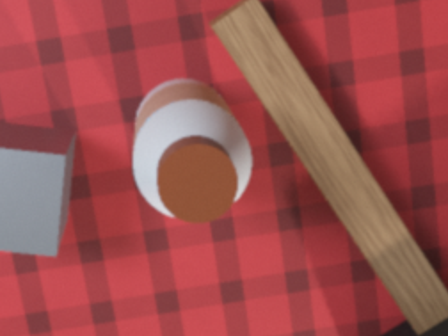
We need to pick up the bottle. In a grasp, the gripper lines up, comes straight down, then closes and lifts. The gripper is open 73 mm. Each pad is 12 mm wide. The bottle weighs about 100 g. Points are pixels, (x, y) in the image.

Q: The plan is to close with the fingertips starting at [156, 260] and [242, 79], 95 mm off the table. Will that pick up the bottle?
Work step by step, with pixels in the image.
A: Way in: clear.
The fingers overlap it by 14 mm from their tips.
Width at the pads: 27 mm
Once gripped, the pads press on it head-on.
Weight: about 100 g
Center of mass: [188, 147], 1 mm horizontally from the middle of where it's gripped
The pads can hold that.
Answer: Yes.
